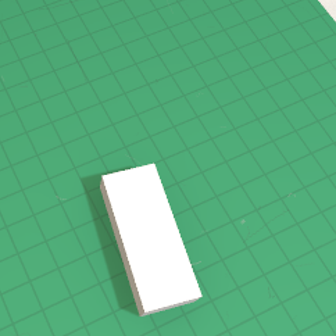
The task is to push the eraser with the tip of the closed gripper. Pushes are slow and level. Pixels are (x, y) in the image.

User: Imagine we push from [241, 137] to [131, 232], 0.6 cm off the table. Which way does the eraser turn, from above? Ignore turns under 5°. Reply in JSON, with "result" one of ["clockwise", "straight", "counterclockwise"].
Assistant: {"result": "counterclockwise"}
